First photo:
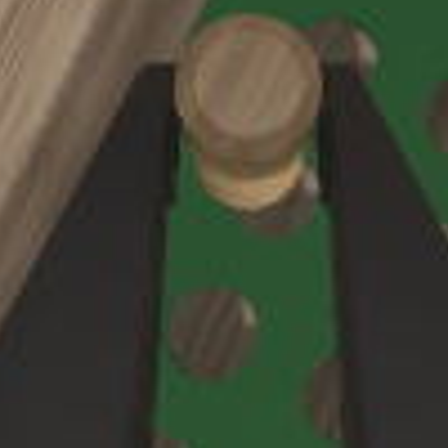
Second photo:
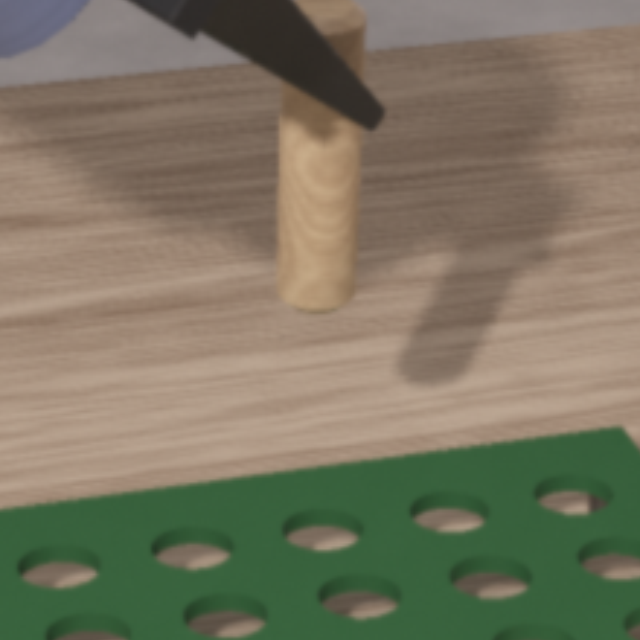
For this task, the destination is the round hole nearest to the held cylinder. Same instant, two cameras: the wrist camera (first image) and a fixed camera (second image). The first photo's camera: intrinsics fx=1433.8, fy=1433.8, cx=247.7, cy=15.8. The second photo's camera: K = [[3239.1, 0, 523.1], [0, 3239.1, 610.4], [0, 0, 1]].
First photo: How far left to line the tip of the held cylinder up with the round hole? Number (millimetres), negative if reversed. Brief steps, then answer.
Lower end at [248, 156], round hole at [272, 192]
Gap along the axis ≈ 43.9 mm
Pushed straight in, it lands at [274, 202]
Its miss has a component of 1.7 px right
Scale that way ≈ 6.59 px/mm
Offset = 1.7 / 6.59 = 0.3 mm
Answer: 0.3
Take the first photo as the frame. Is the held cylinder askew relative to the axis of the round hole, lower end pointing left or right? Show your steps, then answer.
Lower end at [248, 156]
50 mm back along its center line: [248, 88]
If it were straight, that would be at [196, 66]
The difference has a component of 51.1 px right
At about 11.32 px/mm, that's 51.1 / 11.32 = 4.5 mm
Its back end leans asin(4.5 / 50) = 5° that way, so its lower end points left
Answer: left
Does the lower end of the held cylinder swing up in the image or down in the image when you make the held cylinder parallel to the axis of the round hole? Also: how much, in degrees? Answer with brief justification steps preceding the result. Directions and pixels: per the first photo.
Lower end at [248, 156]
50 mm back along its center line: [248, 88]
If it were straight, that would be at [196, 66]
The difference has a component of 22.3 px down in the image
At about 11.14 px/mm, that's 22.3 / 11.14 = 2.0 mm
Its back end leans asin(2.0 / 50) = 2° that way, so its lower end points up in the image
Answer: down, 2 deg
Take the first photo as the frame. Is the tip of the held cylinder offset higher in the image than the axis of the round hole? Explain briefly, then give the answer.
Lower end at [248, 156], round hole at [272, 192]
Gap along the axis ≈ 43.9 mm
Pushed straight in, it lands at [274, 202]
Its miss has a component of 10.4 px down in the image
Scale that way ≈ 6.6 px/mm
Offset = 10.4 / 6.6 = 1.6 mm
Answer: no
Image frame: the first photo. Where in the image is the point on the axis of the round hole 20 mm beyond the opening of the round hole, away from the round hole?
[261, 172]
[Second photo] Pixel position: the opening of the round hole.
[322, 529]
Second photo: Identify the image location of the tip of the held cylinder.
[315, 299]
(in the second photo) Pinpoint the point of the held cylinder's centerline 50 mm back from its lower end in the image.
[324, 20]
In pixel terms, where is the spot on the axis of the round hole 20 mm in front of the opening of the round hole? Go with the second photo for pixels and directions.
[322, 425]
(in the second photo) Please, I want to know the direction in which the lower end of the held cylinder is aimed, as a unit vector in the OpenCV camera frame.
[-0.06, 0.80, 0.60]
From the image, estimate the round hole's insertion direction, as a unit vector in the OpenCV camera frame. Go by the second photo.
[-0.03, 0.85, 0.52]
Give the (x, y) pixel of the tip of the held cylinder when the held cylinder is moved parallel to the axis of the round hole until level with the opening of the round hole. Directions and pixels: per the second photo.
[316, 532]
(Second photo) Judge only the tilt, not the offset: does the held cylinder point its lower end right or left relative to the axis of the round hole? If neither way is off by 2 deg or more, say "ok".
ok
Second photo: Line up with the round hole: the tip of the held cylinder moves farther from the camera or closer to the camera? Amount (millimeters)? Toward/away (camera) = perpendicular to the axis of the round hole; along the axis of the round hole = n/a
farther, 1.2 mm
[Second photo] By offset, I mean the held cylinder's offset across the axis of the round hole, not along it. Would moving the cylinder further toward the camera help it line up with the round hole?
No
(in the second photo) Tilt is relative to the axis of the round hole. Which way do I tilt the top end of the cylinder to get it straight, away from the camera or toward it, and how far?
Away from the camera, 5 degrees
